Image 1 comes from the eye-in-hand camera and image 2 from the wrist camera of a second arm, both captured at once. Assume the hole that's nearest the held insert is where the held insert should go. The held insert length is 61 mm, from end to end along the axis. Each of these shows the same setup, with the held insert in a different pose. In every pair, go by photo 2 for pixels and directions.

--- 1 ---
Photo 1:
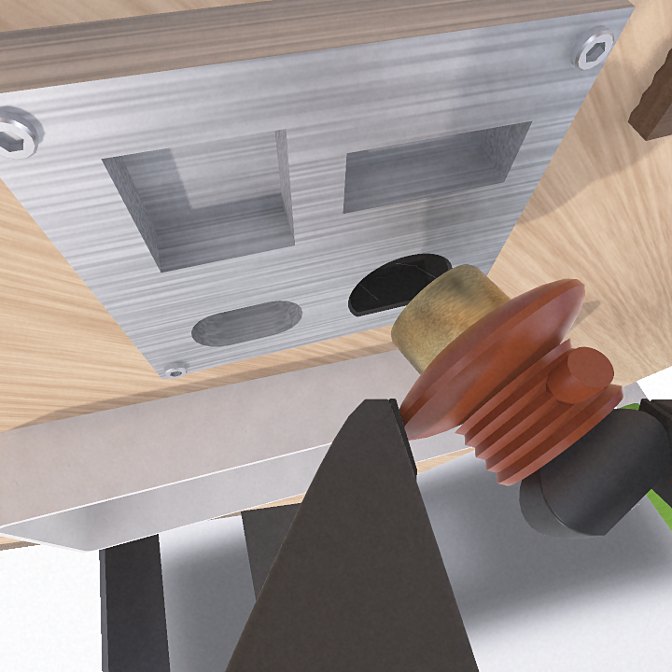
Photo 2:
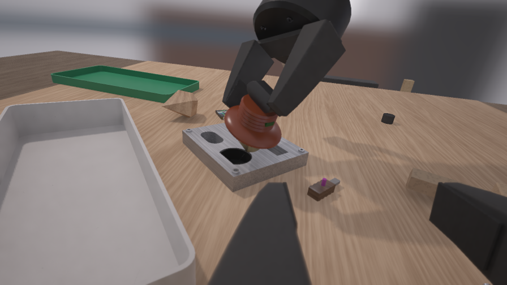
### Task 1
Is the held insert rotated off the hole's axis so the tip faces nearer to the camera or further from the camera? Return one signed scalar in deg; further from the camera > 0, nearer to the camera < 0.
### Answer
16
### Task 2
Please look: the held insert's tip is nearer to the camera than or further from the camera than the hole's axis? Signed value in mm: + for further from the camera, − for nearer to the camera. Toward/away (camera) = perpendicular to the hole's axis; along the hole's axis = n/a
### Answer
5.1
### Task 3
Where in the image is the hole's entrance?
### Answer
[235, 155]
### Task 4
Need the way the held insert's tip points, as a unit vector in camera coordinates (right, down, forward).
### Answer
[-0.28, 0.71, 0.65]

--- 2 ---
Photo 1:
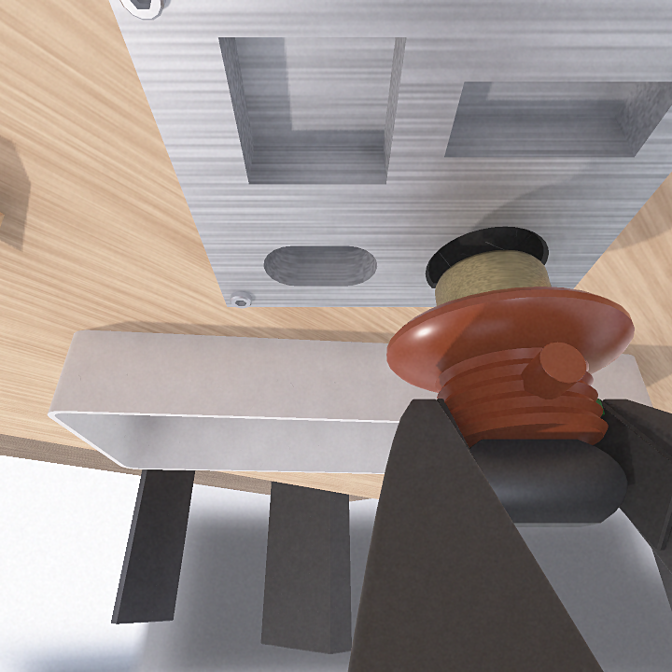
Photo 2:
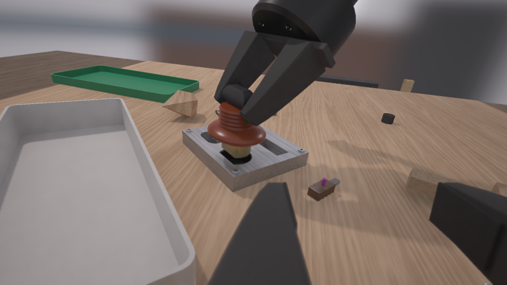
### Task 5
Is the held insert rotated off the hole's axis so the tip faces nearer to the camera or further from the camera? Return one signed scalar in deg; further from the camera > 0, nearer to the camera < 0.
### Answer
0
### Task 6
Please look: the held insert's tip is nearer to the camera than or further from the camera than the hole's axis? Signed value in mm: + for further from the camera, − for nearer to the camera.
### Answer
0.0
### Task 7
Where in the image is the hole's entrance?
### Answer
[235, 155]
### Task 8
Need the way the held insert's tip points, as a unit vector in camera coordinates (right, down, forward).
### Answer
[-0.09, 0.89, 0.44]
